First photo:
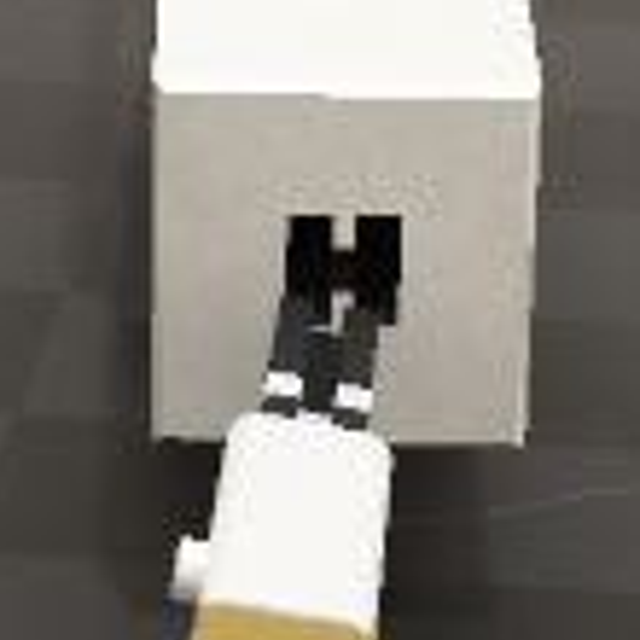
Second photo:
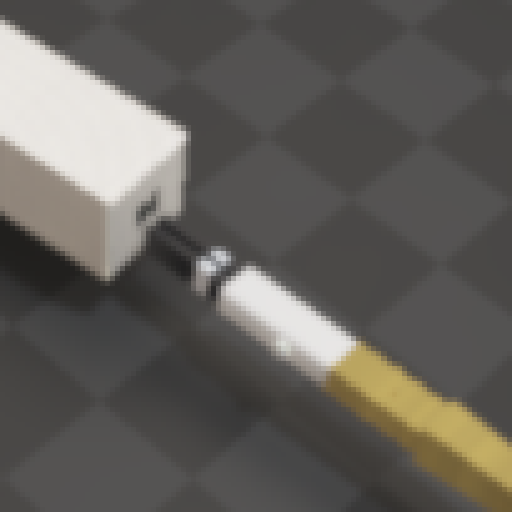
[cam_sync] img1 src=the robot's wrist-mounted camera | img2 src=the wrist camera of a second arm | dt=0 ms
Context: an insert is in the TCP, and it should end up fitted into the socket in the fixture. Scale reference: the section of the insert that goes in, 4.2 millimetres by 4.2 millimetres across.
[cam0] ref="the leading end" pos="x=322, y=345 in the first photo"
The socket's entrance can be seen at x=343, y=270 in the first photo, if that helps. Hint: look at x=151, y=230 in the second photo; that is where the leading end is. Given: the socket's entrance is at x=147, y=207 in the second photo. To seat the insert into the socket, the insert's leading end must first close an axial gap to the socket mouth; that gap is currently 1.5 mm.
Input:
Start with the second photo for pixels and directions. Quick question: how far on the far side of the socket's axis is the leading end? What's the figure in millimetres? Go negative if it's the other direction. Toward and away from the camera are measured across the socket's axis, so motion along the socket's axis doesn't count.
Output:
+2
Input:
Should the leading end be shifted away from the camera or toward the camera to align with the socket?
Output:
toward
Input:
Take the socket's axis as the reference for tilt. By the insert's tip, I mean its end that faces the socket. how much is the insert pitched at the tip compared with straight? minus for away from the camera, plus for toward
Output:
-2°
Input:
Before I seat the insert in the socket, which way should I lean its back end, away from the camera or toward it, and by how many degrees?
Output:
Away from the camera, by 2 degrees.
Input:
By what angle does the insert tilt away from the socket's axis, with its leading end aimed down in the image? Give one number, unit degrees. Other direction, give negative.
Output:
-3
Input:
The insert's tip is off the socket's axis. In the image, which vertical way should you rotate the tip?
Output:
Down
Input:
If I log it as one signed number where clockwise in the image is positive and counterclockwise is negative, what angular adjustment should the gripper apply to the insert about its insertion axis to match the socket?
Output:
-9°
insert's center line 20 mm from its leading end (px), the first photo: x=297, y=530
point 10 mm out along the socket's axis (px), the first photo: x=347, y=356
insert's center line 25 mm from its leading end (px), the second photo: x=294, y=332
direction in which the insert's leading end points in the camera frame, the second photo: [-0.77, -0.51, 0.37]
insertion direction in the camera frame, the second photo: [-0.81, -0.47, 0.34]
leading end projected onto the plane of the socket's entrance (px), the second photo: x=143, y=224
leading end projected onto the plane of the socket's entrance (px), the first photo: x=322, y=332
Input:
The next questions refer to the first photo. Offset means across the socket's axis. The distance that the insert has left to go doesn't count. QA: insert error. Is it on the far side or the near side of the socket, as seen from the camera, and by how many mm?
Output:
Far side, 3 mm
